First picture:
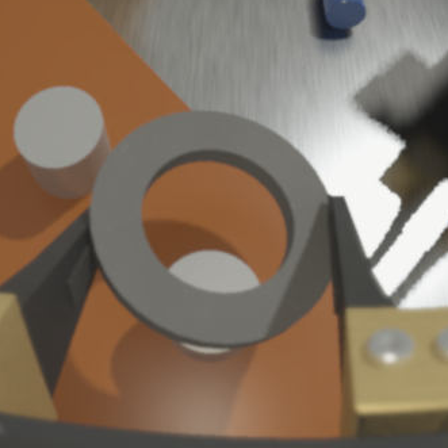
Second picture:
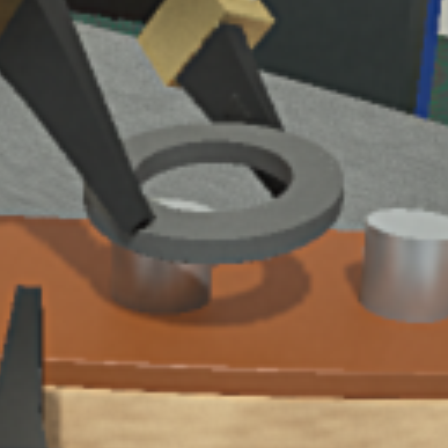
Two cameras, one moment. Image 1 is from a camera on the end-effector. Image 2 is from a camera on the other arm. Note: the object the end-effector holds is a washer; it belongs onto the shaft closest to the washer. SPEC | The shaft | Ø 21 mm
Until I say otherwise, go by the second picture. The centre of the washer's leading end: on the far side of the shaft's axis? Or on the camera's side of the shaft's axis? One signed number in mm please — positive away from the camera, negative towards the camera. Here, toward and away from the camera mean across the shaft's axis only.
-9.2
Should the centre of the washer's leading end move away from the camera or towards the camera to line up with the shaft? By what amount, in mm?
away, 9.2 mm
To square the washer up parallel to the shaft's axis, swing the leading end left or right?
left
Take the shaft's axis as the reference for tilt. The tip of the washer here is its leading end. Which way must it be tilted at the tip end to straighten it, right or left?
left
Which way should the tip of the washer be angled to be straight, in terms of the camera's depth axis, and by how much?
Toward the camera, 12°
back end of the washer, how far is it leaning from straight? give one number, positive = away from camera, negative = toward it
-12°
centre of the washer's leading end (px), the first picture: (214, 227)
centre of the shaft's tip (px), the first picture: (210, 300)
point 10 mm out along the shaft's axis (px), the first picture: (211, 289)
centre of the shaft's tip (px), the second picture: (163, 213)
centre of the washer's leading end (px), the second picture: (213, 197)
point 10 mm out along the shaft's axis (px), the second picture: (166, 164)
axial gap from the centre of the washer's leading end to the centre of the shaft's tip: 6.5 mm
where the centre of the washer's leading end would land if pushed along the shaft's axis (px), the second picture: (211, 229)
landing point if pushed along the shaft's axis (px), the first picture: (213, 238)
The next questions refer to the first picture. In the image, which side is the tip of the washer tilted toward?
Left
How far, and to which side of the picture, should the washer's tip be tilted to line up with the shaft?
11° to the right
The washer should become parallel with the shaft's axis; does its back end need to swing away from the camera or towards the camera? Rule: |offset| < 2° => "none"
towards
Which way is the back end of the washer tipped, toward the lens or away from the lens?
Away from the lens
